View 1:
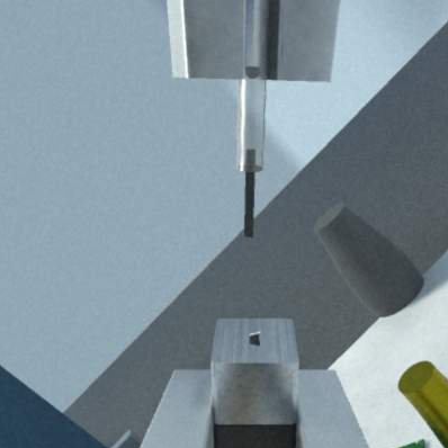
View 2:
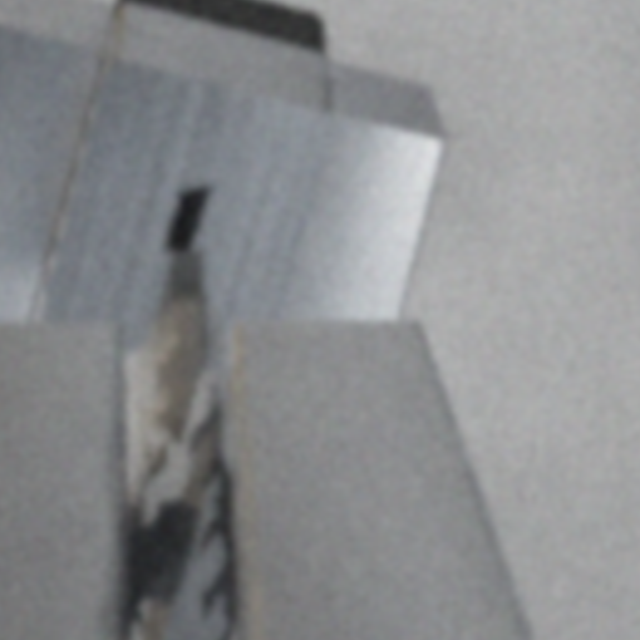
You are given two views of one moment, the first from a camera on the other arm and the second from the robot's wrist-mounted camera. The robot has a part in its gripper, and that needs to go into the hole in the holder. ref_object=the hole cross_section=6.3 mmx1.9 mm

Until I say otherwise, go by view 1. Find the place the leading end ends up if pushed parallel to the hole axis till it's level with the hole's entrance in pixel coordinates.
(249, 330)
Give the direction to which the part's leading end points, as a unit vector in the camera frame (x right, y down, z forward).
[-0.03, 0.91, 0.41]
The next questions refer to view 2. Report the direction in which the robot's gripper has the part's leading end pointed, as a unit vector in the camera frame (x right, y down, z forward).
[0.00, -0.36, 0.93]
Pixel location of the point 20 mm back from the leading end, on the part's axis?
(179, 437)
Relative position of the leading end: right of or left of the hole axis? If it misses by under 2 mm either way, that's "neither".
neither
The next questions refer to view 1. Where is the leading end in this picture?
(248, 234)
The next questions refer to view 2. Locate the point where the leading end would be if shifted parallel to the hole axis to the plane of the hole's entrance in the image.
(184, 170)
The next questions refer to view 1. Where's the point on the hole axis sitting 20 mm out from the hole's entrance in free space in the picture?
(254, 239)
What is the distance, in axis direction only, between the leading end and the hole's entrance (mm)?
20
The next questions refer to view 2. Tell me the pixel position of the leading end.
(177, 286)
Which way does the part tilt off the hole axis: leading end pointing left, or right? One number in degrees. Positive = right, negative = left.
-1.5
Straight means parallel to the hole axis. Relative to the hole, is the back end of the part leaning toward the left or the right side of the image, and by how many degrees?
Toward the right side, 1.5 degrees
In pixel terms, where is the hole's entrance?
(185, 224)
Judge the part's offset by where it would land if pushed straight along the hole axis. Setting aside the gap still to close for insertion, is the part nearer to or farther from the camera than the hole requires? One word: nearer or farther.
nearer
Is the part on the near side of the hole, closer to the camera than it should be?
Yes
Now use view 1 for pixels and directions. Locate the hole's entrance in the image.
(254, 338)
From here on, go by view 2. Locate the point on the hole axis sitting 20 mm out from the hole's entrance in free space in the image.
(179, 345)
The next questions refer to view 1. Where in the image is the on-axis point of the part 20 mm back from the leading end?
(251, 121)
